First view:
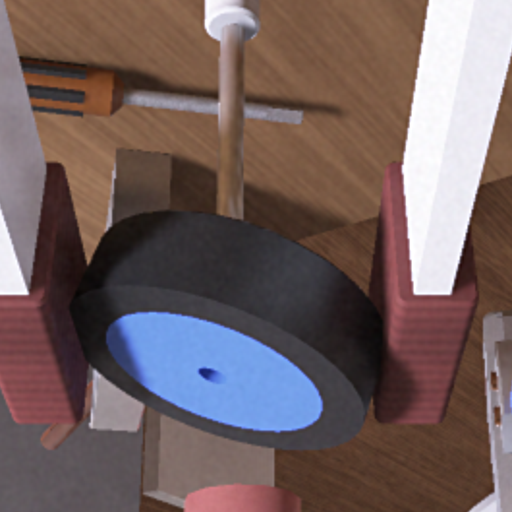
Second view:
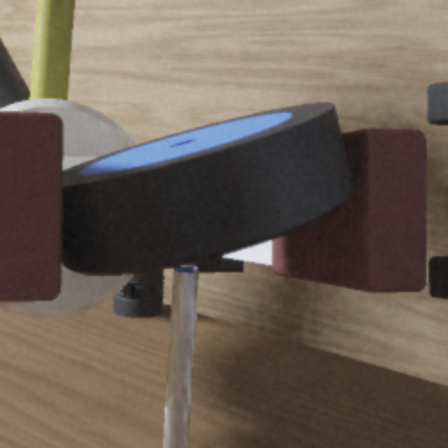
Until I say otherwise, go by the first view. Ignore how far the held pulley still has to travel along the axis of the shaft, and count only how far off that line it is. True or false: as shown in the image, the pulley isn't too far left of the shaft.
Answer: True
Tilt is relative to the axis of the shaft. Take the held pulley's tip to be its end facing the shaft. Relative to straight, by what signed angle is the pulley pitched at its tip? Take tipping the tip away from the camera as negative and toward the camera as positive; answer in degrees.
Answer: -4°
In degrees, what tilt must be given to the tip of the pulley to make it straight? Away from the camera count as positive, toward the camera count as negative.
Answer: -4°
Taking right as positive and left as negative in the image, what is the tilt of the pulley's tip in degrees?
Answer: 18°
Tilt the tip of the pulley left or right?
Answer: Left
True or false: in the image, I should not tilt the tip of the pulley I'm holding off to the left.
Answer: False
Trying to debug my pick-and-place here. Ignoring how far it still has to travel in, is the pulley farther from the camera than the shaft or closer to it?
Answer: Farther
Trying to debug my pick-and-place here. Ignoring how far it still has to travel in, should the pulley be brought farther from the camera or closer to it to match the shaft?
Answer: Closer
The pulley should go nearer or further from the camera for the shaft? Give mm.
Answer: Nearer, 3 mm.
